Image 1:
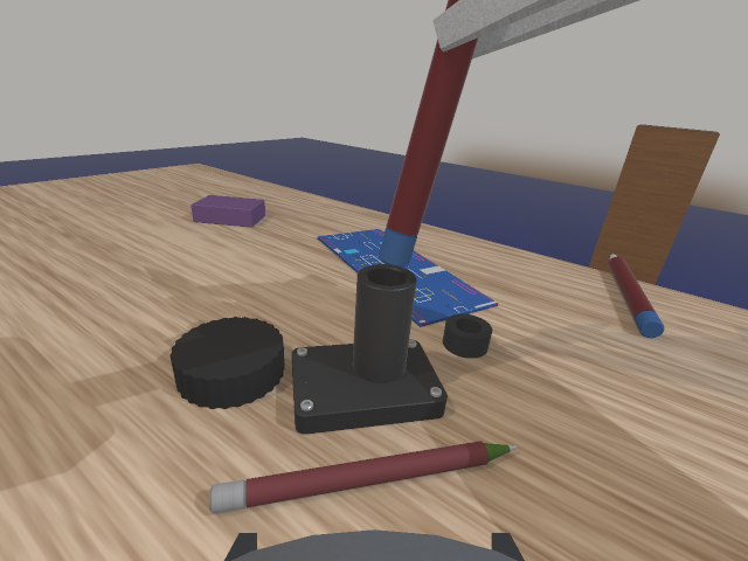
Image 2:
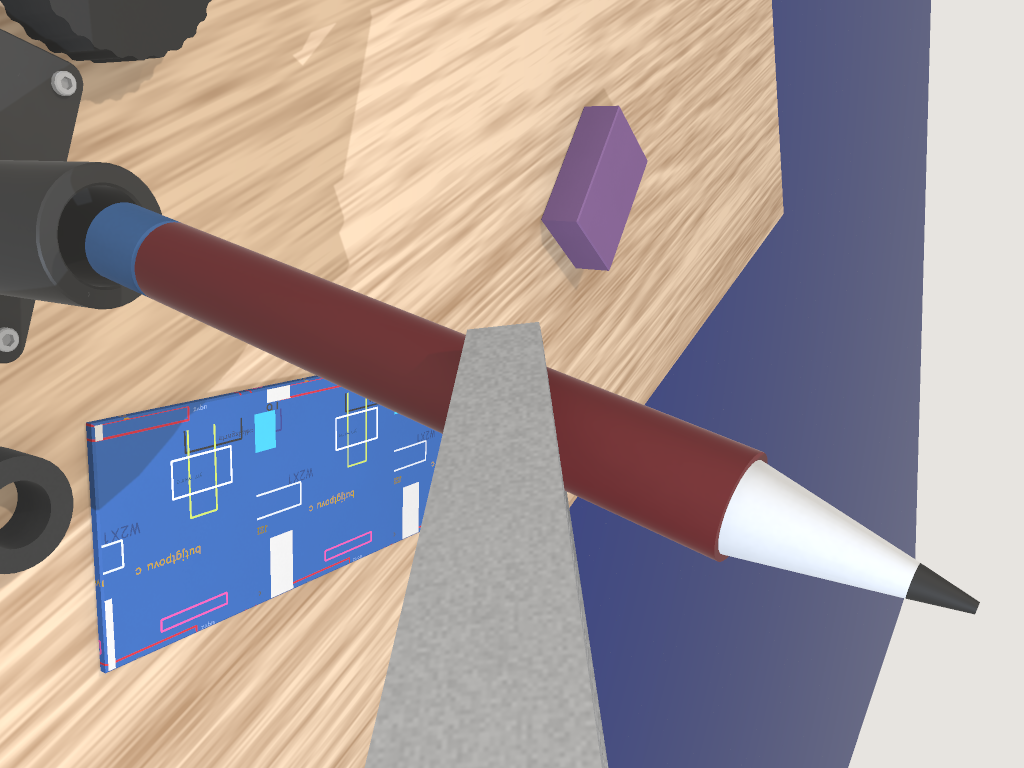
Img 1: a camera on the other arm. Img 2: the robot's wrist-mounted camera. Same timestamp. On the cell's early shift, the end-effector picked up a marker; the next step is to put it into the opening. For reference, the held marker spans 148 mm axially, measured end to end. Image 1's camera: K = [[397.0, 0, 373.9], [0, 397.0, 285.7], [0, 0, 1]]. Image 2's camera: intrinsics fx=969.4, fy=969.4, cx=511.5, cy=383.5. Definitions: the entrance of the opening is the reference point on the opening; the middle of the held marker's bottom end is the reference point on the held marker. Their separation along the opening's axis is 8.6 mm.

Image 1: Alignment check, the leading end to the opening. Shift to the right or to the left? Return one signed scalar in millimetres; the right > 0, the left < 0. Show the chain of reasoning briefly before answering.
Leading end at (393, 261), opening at (387, 276)
Gap along the axis ≈ 8.6 mm
Pushed straight in, it lands at (391, 279)
Its miss has a component of 4.6 px to the right
Scale that way ≈ 2.21 px/mm
Offset = 4.6 / 2.21 = 2.1 mm
=> -2.1
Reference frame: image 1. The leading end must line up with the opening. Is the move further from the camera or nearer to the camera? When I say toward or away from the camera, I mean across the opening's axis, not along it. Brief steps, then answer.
Image 1: leading end at (393, 261), opening at (387, 276)
Image 2: leading end at (117, 239), opening at (106, 236)
Let g be the gap along the axis, d the offset away from image 1's camera, and s the offset to the right in image 1
s ≈ 2.1 mm
In image 1 it looks 6.5 mm out along the axis: 0.9 g + 0.43 d = 6.5
In image 2 it looks 0.4 mm across the axis (down is positive): 0.47 d + 0.88 s = 0.4
Solving: g = 8.7 mm, d = -3.1 mm
=> Further
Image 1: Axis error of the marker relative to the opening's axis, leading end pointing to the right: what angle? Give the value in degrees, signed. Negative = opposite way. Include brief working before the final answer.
Leading end at (393, 261)
50 mm back along its center line: (426, 144)
If it were straight, that would be at (404, 141)
The difference has a component of 23.3 px to the right
At about 2.58 px/mm, that's 23.3 / 2.58 = 9.0 mm
Its rear end leans asin(9.0 / 50) = 10° that way, so its leading end points to the left
=> -10
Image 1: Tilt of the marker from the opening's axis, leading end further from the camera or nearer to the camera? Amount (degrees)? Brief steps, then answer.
If it were straight, the marker would be seen about 67° from end-on
It's seen about 73° from end-on
Its rear end leans 73 - 67 = 6° further from the camera, so its leading end points nearer to the camera
=> Nearer, 6°
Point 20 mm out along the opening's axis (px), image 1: (390, 234)
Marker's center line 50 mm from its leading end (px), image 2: (316, 325)
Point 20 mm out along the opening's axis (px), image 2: (176, 242)
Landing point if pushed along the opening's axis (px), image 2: (88, 237)
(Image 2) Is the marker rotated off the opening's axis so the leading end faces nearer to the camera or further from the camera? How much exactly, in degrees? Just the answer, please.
0°
